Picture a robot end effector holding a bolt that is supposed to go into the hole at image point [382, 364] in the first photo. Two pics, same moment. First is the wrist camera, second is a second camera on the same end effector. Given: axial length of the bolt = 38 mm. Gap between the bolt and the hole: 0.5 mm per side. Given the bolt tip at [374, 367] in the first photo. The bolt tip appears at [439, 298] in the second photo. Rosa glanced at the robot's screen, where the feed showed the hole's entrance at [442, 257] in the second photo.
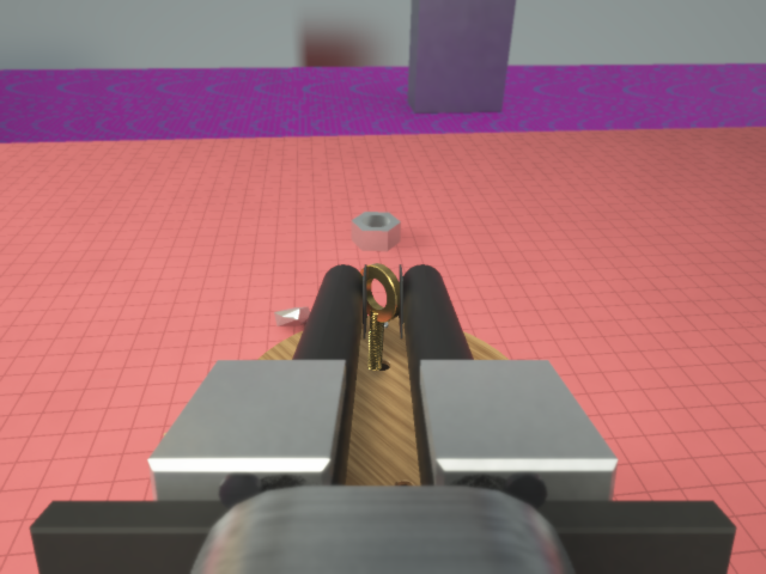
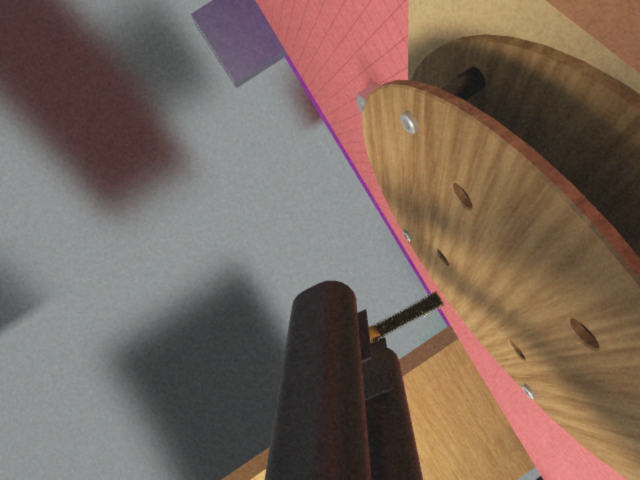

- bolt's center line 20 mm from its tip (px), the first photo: [377, 316]
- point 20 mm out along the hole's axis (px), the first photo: [383, 321]
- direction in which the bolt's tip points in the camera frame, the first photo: [-0.05, 0.90, 0.44]
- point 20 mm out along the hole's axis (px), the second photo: [387, 293]
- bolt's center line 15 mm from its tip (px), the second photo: [392, 323]
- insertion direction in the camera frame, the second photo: [0.83, -0.55, 0.02]
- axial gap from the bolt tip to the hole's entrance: 9.3 mm
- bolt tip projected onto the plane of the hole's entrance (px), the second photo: [467, 279]
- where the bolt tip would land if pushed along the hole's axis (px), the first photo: [374, 387]
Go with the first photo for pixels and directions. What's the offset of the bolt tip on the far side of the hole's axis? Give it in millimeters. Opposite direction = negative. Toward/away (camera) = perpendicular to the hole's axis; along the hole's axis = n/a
-12.2
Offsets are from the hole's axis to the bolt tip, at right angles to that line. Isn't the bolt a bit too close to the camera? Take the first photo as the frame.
Yes
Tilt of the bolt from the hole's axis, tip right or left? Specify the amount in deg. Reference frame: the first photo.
left, 2°
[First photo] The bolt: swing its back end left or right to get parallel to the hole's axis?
left
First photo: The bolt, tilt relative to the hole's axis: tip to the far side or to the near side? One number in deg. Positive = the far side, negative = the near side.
-7
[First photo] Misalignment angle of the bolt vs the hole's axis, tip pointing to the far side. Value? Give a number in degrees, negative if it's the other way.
-7
